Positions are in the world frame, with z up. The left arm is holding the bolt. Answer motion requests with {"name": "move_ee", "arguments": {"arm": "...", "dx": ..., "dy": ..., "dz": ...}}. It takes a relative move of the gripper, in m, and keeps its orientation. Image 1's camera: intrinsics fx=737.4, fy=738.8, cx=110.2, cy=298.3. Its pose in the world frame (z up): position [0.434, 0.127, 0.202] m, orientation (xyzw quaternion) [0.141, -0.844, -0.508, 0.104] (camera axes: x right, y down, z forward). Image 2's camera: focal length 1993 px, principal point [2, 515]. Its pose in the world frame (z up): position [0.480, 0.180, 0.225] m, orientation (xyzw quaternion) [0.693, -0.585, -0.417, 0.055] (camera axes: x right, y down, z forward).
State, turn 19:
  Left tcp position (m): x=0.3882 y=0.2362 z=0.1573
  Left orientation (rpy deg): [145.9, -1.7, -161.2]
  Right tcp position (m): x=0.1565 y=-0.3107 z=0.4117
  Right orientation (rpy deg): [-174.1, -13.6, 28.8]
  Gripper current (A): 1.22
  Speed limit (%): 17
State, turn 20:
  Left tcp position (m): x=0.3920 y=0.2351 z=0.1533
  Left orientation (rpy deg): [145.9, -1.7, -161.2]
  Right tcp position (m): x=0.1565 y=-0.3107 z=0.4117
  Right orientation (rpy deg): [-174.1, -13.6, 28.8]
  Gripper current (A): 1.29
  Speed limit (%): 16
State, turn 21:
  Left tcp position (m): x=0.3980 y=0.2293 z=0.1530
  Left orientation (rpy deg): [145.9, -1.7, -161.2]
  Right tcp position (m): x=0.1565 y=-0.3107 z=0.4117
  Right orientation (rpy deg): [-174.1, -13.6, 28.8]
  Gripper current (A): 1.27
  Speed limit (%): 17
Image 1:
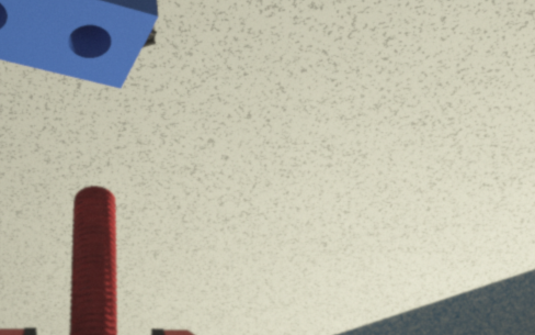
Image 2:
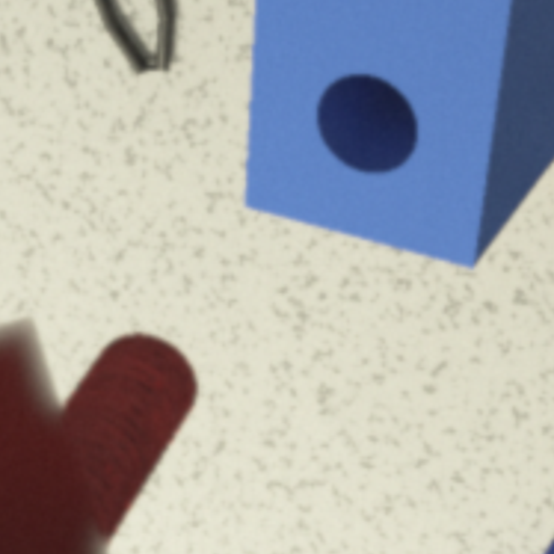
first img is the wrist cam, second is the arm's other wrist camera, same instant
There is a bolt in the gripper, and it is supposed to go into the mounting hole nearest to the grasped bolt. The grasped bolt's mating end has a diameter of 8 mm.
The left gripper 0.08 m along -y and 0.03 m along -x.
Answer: {"name": "move_ee", "arguments": {"arm": "left", "dx": -0.0300, "dy": -0.0800, "dz": 0.0000}}
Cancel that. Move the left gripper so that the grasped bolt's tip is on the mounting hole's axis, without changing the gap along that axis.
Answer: {"name": "move_ee", "arguments": {"arm": "left", "dx": -0.0002, "dy": 0.0008, "dz": 0.0000}}
